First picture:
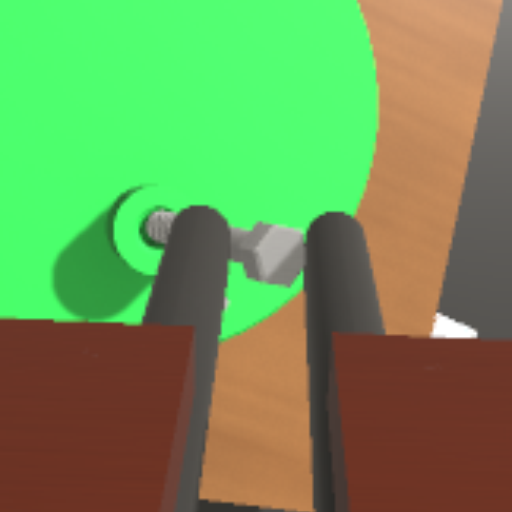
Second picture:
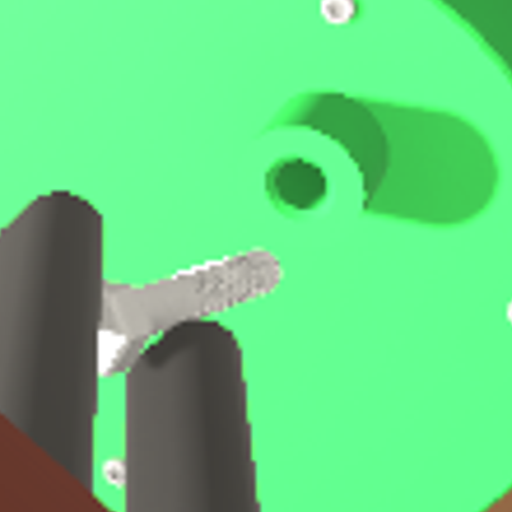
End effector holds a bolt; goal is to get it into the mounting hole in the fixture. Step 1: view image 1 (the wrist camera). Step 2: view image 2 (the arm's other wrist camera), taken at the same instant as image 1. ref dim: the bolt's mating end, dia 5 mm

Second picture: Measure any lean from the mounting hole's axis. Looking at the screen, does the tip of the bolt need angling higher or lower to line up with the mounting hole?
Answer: Higher
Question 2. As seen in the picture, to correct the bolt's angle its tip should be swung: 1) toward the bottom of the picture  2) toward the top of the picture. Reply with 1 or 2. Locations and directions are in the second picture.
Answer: 2
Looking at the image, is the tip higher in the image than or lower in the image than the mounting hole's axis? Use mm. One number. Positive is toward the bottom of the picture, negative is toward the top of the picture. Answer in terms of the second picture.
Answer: +2.7
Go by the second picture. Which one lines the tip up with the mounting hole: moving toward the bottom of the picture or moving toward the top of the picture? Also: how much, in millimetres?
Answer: 2.7 mm up
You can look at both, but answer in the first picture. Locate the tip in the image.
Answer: (160, 225)
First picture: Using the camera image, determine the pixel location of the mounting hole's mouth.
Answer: (158, 230)
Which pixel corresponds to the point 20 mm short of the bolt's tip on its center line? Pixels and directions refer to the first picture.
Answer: (222, 241)
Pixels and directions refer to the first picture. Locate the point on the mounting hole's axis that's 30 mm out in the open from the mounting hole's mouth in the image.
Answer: (189, 241)
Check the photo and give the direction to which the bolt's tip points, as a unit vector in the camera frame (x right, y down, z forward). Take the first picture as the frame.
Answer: [-0.55, -0.19, 0.81]
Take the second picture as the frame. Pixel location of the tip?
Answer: (261, 271)
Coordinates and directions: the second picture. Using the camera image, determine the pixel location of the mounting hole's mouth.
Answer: (299, 188)
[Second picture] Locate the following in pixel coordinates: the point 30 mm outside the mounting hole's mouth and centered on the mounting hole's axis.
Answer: (218, 306)
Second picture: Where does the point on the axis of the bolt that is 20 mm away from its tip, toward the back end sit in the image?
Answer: (173, 301)
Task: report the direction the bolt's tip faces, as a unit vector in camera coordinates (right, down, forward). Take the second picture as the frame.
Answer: [0.53, 0.01, 0.85]
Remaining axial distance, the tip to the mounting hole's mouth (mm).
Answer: 16.3 mm
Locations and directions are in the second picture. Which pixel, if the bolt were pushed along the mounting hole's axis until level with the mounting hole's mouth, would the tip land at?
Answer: (302, 209)
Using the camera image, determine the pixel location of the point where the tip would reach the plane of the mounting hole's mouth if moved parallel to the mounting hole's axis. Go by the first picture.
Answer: (146, 221)
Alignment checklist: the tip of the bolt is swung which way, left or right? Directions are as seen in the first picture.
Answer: left
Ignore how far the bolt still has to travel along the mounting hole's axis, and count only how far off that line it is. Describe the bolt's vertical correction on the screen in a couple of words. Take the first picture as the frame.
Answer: Move it down
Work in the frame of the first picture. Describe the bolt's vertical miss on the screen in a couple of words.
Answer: Too far up
